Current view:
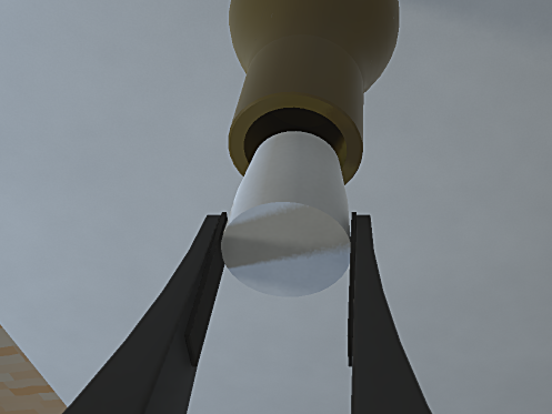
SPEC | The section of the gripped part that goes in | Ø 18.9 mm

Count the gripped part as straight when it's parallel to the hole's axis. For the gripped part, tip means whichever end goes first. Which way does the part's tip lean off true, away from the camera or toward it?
Away
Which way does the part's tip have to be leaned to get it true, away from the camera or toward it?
Toward
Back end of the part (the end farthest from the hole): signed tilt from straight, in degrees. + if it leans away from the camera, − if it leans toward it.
-2°
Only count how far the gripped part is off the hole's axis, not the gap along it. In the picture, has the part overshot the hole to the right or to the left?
It has overshot to the right.
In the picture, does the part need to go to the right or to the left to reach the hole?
It needs to go to the left.
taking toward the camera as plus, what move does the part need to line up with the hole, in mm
-1.0 mm
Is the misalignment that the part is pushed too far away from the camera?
No
